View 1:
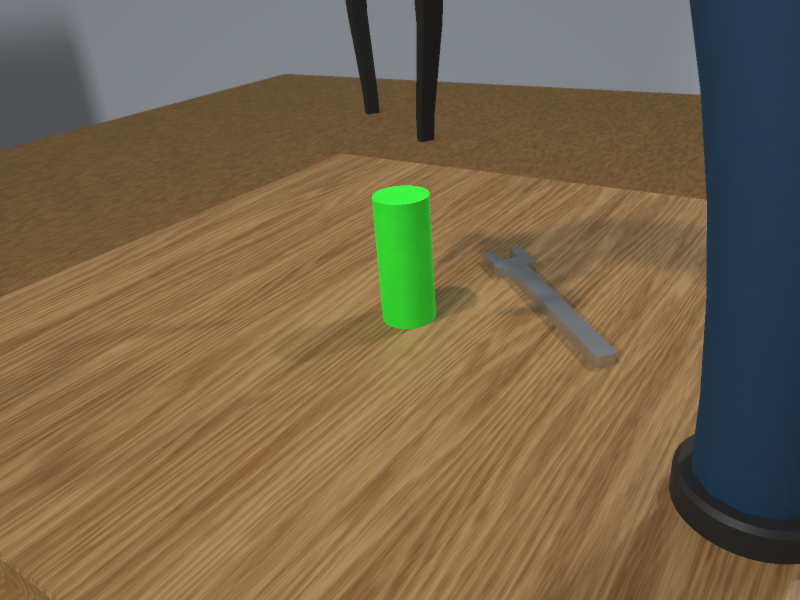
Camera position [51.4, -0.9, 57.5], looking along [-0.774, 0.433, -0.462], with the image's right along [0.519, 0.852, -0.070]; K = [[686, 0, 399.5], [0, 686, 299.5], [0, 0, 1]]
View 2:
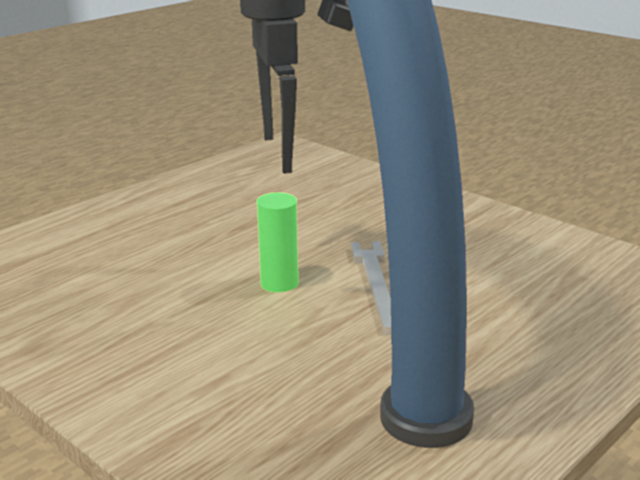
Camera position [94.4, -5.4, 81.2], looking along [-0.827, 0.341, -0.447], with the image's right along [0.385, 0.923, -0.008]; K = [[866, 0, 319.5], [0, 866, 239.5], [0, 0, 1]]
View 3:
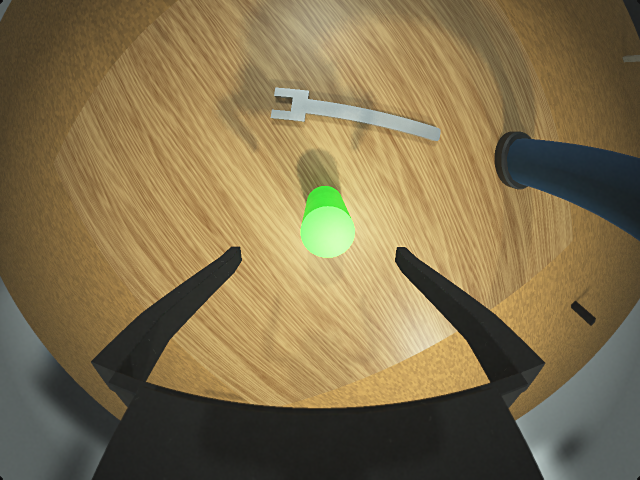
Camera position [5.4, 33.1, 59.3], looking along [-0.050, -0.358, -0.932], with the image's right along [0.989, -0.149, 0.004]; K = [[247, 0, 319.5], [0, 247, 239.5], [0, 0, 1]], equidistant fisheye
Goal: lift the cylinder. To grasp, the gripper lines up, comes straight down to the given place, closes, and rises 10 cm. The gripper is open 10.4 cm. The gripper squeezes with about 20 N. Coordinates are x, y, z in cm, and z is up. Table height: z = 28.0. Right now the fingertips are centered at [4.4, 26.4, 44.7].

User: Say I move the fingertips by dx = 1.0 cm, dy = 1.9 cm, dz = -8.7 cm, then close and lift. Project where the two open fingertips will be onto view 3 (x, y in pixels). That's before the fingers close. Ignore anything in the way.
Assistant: [272, 197] and [378, 198]

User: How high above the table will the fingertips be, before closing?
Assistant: 8.0 cm

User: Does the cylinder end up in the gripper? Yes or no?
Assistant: No

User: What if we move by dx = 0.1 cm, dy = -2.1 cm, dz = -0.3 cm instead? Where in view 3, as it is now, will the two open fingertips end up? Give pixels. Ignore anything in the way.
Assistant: [251, 278] and [396, 278]

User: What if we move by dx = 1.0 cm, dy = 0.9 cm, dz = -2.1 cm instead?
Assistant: [258, 229] and [399, 230]

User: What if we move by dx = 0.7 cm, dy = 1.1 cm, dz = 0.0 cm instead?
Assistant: [247, 237] and [405, 238]

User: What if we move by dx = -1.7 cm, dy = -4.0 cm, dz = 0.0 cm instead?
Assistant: [235, 304] and [373, 306]
